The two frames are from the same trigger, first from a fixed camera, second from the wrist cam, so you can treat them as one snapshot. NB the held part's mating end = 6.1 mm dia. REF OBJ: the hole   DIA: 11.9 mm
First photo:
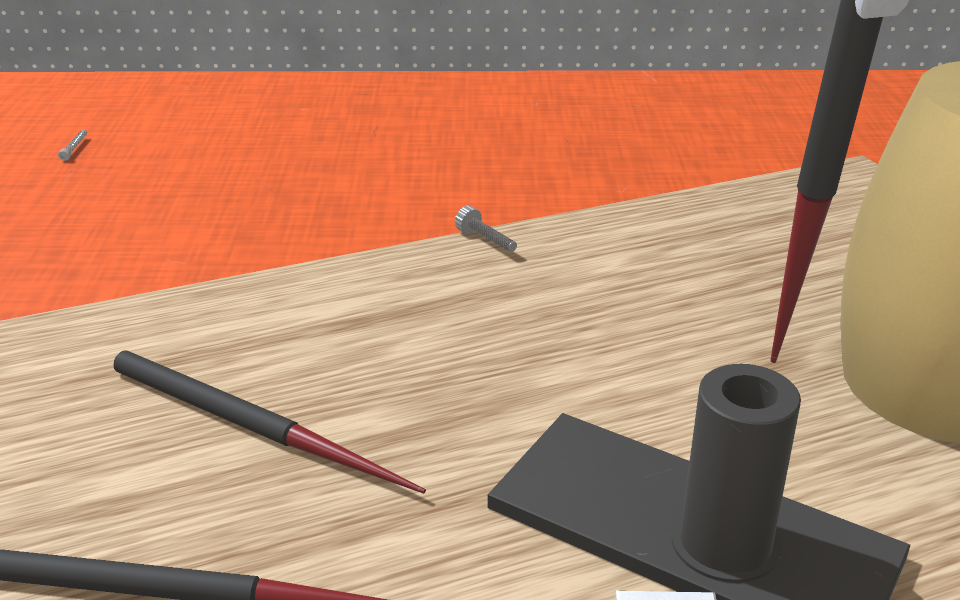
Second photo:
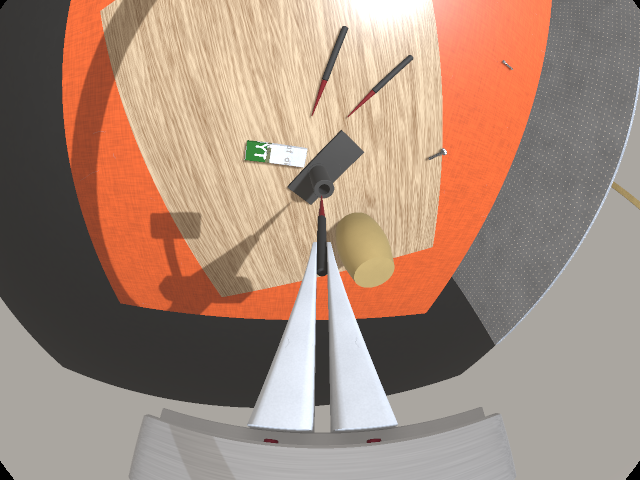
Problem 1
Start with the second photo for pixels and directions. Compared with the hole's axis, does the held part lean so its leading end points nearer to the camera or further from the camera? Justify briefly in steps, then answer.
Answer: Leading end at (321, 196)
50 mm back along its center line: (321, 223)
If it were straight, that would be at (331, 224)
The difference has a component of 3.5 px nearer to the camera
At about 1.02 px/mm, that's 3.5 / 1.02 = 3.4 mm
Its tail end leans asin(3.4 / 50) = 4° that way, so its leading end points further from the camera
So: Further
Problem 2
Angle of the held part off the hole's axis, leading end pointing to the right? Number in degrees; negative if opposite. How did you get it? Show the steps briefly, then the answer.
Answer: Leading end at (321, 196)
50 mm back along its center line: (321, 223)
If it were straight, that would be at (331, 224)
The difference has a component of 8.5 px to the left
At about 1.25 px/mm, that's 8.5 / 1.25 = 6.8 mm
Its tail end leans asin(6.8 / 50) = 8° that way, so its leading end points to the right
So: 8
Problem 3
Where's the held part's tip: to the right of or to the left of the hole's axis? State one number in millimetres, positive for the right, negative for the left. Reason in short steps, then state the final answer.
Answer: Leading end at (321, 196), hole at (324, 189)
Gap along the axis ≈ 10.9 mm
Pushed straight in, it lands at (319, 191)
Its miss has a component of 4.7 px to the left
Scale that way ≈ 0.99 px/mm
Offset = 4.7 / 0.99 = 4.7 mm
So: -4.7
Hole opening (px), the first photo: (749, 391)
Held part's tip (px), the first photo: (773, 360)
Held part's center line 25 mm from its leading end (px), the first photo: (797, 266)
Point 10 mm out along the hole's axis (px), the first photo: (756, 353)
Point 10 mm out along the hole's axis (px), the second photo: (325, 193)
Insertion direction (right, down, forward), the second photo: [-0.15, -0.59, 0.80]
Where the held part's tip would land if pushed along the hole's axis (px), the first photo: (765, 403)
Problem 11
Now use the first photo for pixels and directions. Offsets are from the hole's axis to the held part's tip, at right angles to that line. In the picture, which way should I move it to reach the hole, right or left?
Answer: left
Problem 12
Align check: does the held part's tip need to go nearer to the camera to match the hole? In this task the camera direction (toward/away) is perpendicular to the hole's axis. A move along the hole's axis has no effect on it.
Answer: No
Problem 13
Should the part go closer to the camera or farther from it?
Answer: Farther
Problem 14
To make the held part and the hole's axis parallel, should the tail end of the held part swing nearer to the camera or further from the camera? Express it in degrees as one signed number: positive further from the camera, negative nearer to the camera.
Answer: 8
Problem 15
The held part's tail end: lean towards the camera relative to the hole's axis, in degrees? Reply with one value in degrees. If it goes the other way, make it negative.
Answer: 8
